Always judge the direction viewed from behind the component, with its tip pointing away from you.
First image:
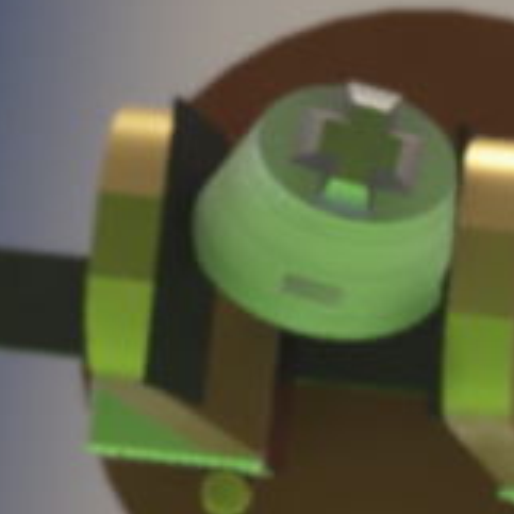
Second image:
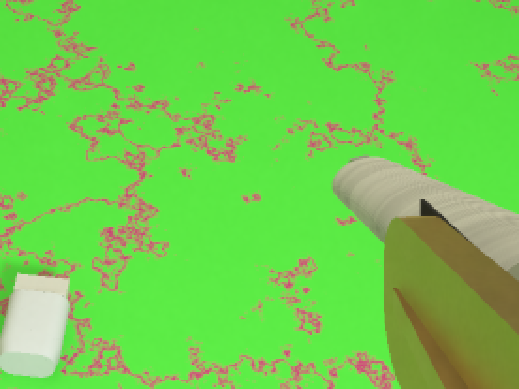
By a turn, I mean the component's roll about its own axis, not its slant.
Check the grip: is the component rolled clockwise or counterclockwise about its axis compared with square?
Counterclockwise
